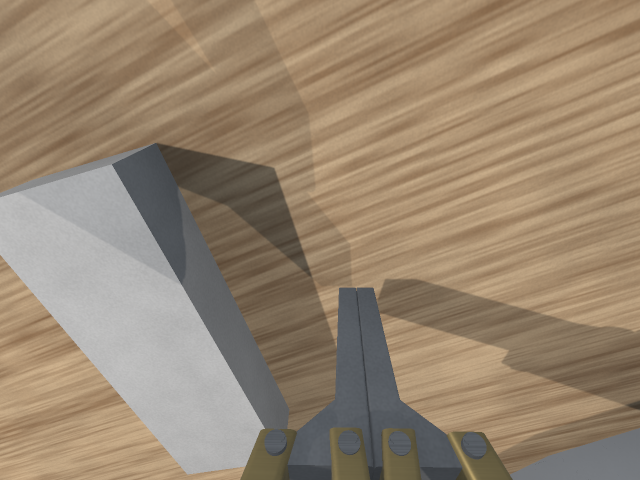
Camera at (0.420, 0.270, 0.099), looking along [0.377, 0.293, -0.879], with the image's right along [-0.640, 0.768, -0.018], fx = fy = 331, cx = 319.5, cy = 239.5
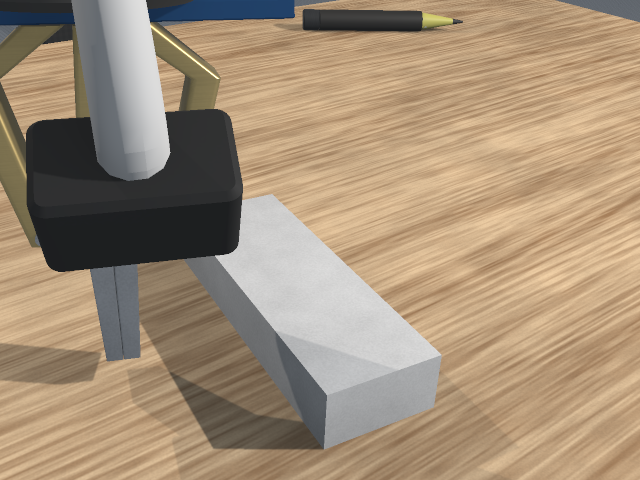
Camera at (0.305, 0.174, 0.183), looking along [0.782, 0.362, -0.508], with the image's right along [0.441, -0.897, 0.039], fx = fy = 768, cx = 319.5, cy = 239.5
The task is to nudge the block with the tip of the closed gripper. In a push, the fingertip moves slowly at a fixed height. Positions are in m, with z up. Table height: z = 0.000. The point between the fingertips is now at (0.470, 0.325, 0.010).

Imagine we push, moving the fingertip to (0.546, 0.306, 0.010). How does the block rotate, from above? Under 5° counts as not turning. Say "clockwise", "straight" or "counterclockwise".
clockwise
